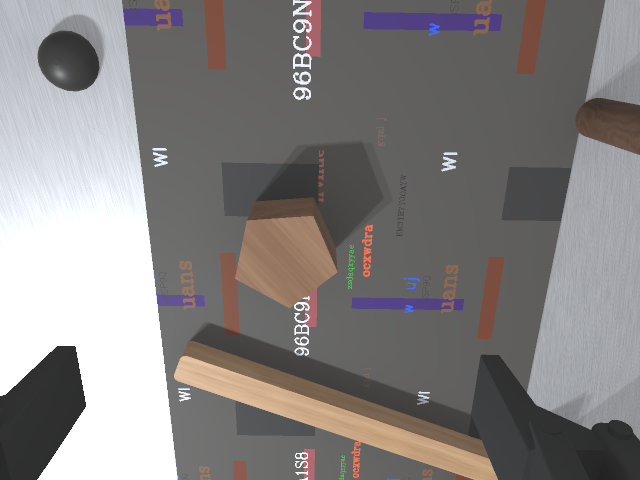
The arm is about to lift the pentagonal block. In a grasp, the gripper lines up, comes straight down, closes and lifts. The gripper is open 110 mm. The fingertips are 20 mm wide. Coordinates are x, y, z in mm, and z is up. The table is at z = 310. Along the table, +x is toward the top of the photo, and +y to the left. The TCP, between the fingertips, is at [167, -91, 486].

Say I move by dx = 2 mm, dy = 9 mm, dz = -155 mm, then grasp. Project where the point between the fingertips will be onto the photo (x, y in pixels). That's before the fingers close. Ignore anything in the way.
[285, 206]

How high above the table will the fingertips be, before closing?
21 mm

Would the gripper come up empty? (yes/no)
no
